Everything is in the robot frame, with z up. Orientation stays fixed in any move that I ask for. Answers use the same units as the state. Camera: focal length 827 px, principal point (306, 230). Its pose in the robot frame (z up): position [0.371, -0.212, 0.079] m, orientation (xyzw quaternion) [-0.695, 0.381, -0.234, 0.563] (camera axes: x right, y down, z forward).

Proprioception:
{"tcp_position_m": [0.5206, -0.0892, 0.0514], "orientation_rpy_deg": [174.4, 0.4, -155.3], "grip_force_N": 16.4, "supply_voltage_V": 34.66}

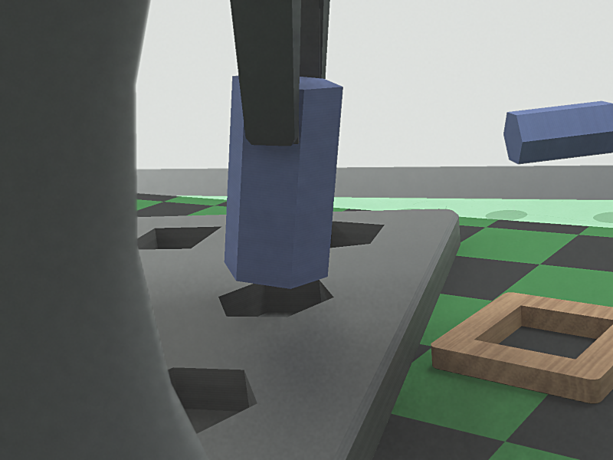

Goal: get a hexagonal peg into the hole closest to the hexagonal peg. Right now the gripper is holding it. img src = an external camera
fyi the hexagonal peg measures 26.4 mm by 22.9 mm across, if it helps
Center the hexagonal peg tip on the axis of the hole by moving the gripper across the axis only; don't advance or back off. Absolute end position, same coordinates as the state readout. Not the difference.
[0.5201, -0.0884, 0.0514]

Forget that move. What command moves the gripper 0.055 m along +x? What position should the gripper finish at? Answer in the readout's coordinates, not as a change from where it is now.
[0.5756, -0.0892, 0.0514]

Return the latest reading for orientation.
[174.4, 0.4, -155.3]
